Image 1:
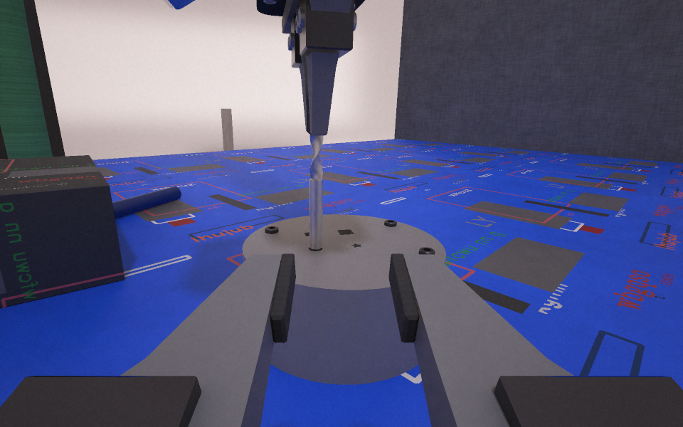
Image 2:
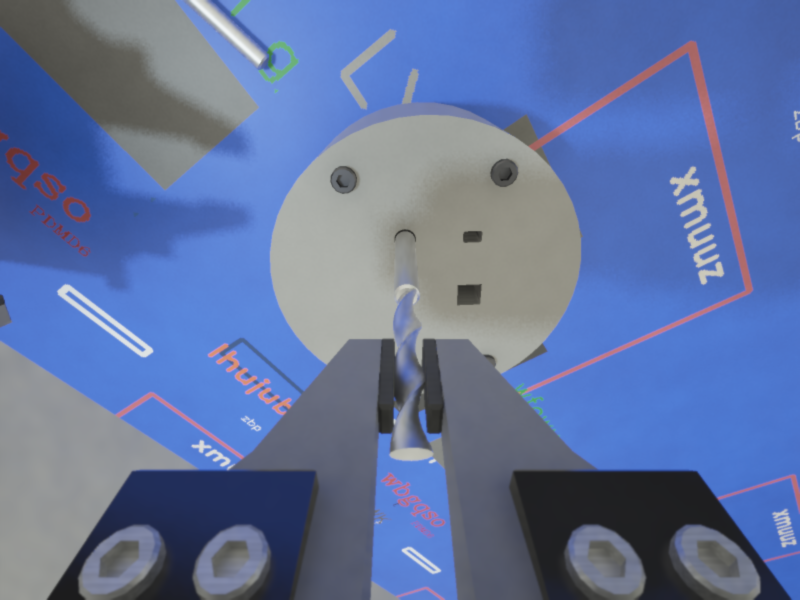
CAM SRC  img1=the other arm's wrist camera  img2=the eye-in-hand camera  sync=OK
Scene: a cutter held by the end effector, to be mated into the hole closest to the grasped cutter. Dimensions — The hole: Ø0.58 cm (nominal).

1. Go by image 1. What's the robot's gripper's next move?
It's lined up and straight, so slide it straight in.
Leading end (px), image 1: (315, 248)
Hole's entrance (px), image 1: (315, 248)
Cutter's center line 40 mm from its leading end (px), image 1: (316, 150)
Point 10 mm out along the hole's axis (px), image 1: (315, 225)
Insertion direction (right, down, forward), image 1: [-0.02, 0.96, 0.29]
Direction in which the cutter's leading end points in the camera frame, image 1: [-0.02, 0.96, 0.29]
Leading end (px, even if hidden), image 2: (405, 240)
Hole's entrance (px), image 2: (405, 239)
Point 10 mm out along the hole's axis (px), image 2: (405, 255)
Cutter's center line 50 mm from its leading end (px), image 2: (408, 366)
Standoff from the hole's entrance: 0 mm
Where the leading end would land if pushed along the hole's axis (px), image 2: (405, 239)
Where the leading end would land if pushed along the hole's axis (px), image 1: (315, 248)
